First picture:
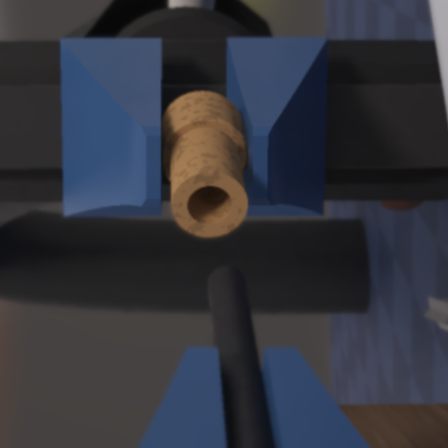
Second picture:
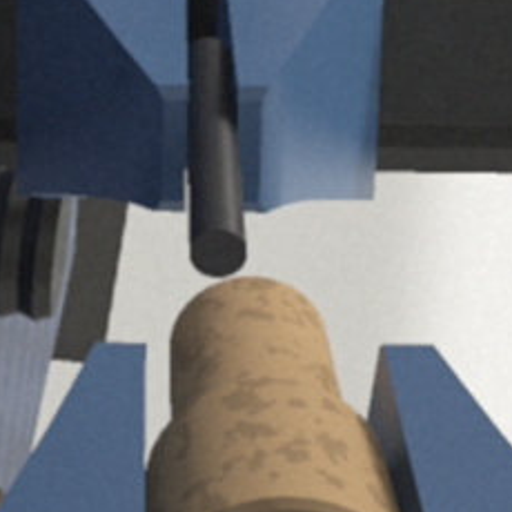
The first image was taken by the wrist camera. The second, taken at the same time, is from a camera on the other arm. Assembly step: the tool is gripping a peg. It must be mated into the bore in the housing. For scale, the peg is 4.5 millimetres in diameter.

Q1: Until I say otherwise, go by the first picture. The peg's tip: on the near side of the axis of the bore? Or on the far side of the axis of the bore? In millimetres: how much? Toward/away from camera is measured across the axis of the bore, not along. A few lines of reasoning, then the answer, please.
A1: The first picture: leading end at [226, 282], bore at [209, 205]
The second picture: leading end at [218, 254], bore at [248, 347]
Let g be the gap along the axis, d the offset away from the first picture's camera, and s the offset to the right in the first picture
s ≈ 1.1 mm
In the first picture it looks 9.3 mm out along the axis: 0.53 g + 0.85 d - 0.01 s = 9.3
In the second picture it looks 7.1 mm out along the axis: 0.53 g - 0.82 d + 0.22 s = 7.1
Solving: g = 15.2 mm, d = 1.5 mm
So: Far side, 1.5 mm
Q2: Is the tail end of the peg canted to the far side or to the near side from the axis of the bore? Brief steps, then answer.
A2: Leading end at [226, 282]
20 mm back along its center line: [240, 390]
If it were straight, that would be at [242, 411]
The difference has a component of 19.6 px to the near side
At about 7.83 px/mm, that's 19.6 / 7.83 = 2.5 mm
Its tail end leans asin(2.5 / 20) = 7° that way, so its leading end points to the far side
So: Near side
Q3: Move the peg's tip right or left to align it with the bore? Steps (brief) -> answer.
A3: Leading end at [226, 282], bore at [209, 205]
Gap along the axis ≈ 15.3 mm
Pushed straight in, it lands at [218, 213]
Its miss has a component of 7.8 px right
Scale that way ≈ 7.38 px/mm
Offset = 7.8 / 7.38 = 1.1 mm
So: Left
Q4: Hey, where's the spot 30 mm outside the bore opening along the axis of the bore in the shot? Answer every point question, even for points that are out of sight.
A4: [225, 361]
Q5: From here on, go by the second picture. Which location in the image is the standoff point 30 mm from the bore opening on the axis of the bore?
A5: [225, 159]
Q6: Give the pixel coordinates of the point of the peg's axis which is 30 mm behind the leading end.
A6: [208, 74]
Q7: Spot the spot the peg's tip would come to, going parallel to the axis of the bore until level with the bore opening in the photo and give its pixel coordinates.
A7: [228, 365]
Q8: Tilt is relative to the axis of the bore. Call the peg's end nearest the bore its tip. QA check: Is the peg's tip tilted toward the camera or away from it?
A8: The tip is tilted 7° away from the camera.
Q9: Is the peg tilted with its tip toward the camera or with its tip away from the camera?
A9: It's tilted 7° with its tip away from the camera.
